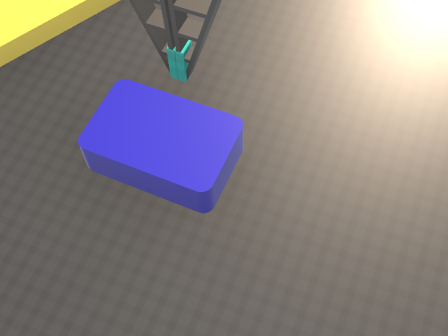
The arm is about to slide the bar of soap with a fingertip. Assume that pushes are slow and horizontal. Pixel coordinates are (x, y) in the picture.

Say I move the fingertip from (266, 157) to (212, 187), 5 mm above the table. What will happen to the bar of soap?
It slides, and turns clockwise by about 15° (seen from above).
